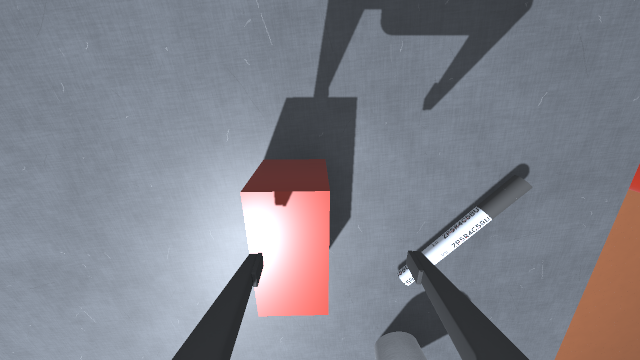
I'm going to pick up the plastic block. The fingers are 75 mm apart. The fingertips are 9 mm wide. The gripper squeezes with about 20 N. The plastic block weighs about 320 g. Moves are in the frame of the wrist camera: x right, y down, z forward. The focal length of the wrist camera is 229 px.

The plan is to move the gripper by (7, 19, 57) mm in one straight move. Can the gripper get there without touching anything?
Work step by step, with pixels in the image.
Path of the gripper's tip: (335, 257) to (339, 257)
Height above the table: 92 mm to 46 mm
After 37 mm, a finger hits the plastic block at (279, 253).
Answer: No.

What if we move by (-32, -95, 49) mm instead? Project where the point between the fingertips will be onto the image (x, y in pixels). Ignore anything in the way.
(287, 105)

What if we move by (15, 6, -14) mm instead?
(369, 281)
